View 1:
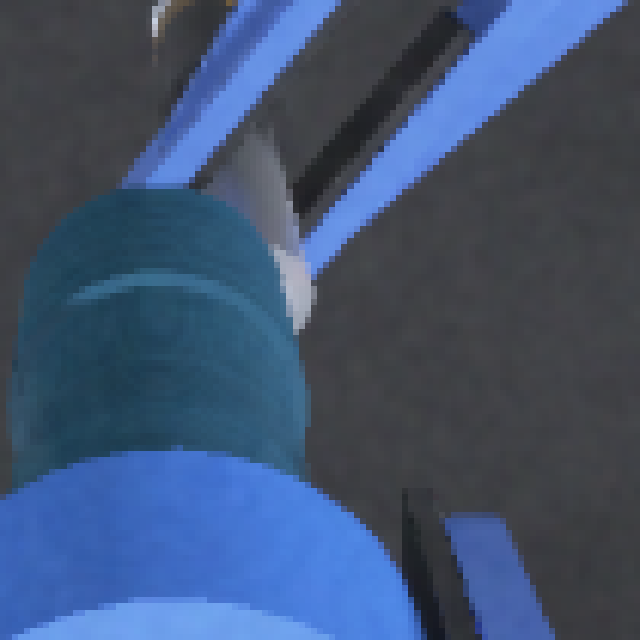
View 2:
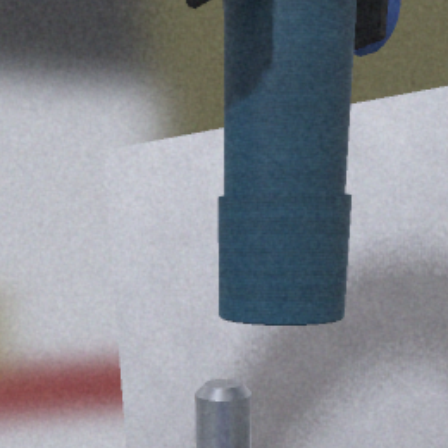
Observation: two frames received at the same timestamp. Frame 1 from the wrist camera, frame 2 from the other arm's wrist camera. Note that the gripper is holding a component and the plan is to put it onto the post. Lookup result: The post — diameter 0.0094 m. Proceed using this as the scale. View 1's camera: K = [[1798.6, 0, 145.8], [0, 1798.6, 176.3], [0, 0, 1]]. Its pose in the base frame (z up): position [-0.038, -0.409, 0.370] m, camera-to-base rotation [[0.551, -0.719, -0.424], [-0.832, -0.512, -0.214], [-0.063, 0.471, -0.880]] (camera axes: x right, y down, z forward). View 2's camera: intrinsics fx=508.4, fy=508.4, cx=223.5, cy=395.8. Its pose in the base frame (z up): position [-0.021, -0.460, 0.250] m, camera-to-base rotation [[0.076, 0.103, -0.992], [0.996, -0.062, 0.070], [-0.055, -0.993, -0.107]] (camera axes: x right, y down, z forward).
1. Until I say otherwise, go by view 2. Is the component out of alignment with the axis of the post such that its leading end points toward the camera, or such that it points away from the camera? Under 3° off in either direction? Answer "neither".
neither
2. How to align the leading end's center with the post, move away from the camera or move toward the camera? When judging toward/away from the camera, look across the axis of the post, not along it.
Toward
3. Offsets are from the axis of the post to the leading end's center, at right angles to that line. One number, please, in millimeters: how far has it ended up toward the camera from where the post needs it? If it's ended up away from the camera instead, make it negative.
-2.7 mm
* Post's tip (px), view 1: [258, 304]
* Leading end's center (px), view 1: [154, 307]
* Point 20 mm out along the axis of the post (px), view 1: [276, 410]
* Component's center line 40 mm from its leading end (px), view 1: [162, 585]
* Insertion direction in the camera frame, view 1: [-0.01, -0.32, 0.95]
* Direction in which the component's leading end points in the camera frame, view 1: [-0.01, -0.32, 0.95]
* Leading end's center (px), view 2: [280, 316]
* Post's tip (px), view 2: [223, 383]
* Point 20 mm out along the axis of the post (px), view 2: [222, 257]
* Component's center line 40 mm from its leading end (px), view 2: [288, 31]
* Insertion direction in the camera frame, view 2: [0.00, 0.96, 0.28]
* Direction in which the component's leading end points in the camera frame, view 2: [0.00, 0.96, 0.28]
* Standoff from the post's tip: 10.6 mm
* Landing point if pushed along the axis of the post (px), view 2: [279, 379]
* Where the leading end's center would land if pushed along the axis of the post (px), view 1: [153, 258]
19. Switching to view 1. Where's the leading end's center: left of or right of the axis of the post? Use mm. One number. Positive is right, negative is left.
-8.3
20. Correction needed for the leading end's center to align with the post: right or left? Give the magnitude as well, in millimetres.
Right, 8.3 mm
